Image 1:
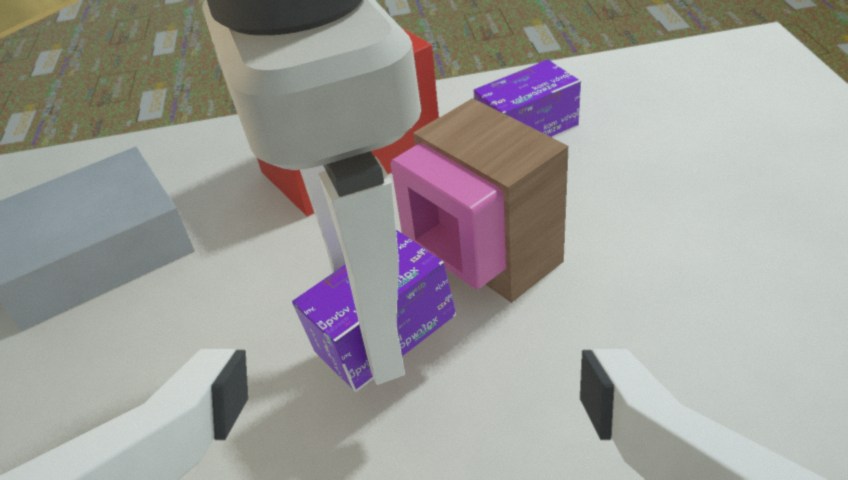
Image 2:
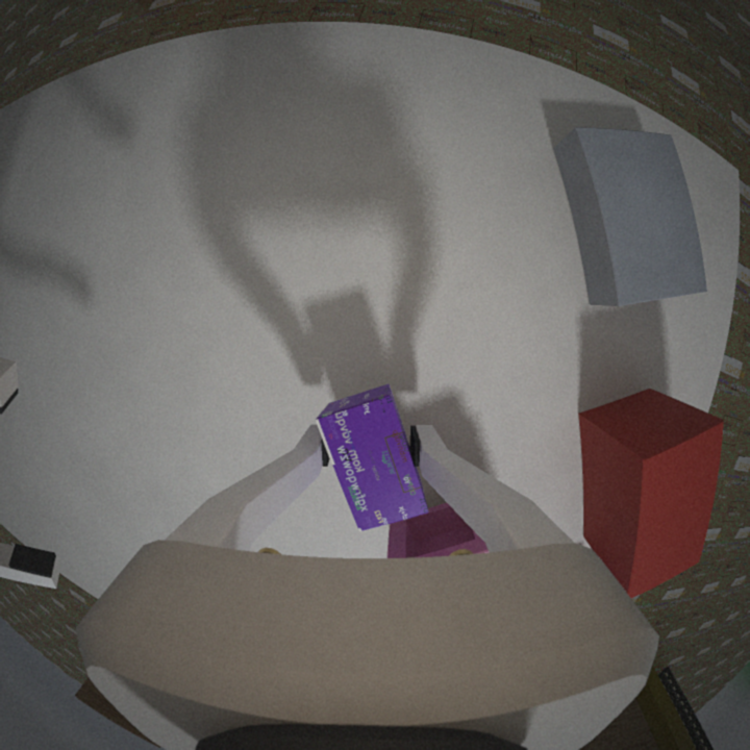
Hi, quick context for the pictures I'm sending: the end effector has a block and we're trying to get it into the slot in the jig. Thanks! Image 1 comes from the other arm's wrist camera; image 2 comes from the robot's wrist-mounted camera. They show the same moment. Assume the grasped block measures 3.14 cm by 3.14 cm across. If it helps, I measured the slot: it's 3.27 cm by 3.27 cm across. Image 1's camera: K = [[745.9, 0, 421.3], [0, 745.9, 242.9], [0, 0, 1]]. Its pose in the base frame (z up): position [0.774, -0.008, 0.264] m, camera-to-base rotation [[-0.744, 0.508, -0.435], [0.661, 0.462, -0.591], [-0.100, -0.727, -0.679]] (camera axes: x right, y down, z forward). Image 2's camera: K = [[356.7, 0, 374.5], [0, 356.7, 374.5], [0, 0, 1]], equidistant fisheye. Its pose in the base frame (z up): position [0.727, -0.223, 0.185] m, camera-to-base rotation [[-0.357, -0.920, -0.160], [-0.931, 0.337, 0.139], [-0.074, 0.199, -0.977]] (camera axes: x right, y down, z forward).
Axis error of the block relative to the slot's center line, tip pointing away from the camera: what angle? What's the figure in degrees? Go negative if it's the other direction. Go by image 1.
-4.3

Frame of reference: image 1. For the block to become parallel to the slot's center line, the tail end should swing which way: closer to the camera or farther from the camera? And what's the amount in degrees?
Closer, 4.3°

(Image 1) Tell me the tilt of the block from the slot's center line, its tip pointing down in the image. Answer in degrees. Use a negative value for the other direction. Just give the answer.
-0.8

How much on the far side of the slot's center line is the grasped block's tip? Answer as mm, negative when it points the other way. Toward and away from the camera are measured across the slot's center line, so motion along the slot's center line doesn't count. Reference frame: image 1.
-9.6

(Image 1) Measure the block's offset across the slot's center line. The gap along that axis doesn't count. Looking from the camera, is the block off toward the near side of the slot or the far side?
Near side

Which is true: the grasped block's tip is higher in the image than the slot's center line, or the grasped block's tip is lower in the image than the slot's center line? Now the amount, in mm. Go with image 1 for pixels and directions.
Lower, 12.8 mm

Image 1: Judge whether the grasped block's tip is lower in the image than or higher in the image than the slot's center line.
Lower

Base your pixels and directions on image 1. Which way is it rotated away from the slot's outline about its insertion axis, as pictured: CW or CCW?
CCW

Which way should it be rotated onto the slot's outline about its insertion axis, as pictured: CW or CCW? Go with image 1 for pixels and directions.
CW

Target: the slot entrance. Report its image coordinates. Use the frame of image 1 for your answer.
(435, 230)

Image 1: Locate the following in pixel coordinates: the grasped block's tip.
(427, 271)

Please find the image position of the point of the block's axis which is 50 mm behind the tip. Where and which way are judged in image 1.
(332, 340)

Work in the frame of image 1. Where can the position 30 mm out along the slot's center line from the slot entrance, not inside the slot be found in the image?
(383, 265)

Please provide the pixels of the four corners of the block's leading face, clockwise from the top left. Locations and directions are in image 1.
(398, 230), (443, 262), (455, 312), (412, 279)

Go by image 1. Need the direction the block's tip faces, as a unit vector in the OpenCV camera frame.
[0.76, -0.54, 0.37]

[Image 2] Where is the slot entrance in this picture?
(437, 529)

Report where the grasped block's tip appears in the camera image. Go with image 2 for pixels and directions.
(393, 506)

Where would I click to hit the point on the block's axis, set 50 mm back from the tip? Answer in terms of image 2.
(358, 409)

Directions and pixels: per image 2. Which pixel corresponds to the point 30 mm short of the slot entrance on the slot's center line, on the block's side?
(418, 479)

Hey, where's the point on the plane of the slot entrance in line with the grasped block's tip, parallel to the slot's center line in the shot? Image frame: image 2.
(406, 537)

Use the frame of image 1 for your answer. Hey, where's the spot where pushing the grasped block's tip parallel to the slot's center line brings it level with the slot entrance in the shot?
(460, 248)
